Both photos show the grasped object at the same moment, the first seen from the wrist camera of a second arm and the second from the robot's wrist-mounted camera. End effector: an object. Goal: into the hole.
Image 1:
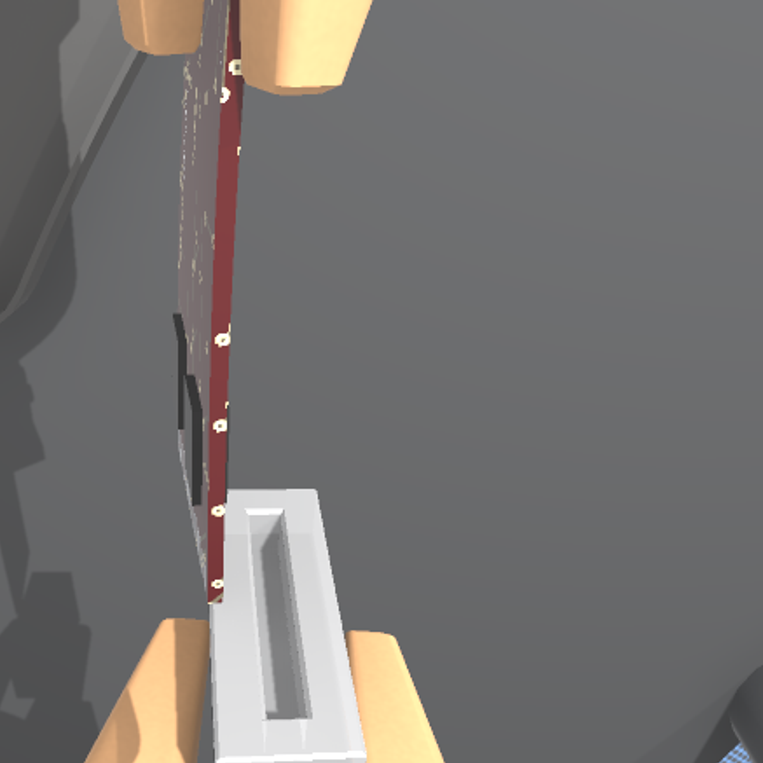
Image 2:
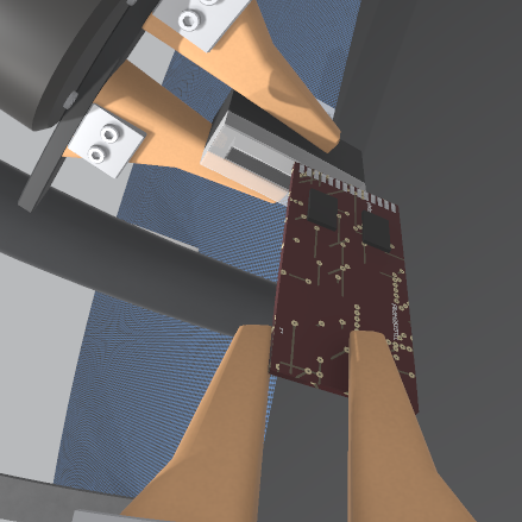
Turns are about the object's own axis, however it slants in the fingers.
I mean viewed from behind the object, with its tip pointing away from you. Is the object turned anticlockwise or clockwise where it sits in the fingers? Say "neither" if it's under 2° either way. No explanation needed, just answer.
clockwise

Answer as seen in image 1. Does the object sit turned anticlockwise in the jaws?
no

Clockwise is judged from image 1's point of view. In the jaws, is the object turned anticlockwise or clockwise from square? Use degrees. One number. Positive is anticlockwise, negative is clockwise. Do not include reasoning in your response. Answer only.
-23

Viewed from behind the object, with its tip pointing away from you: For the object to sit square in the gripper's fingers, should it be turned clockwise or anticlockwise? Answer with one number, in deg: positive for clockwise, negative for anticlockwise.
-23
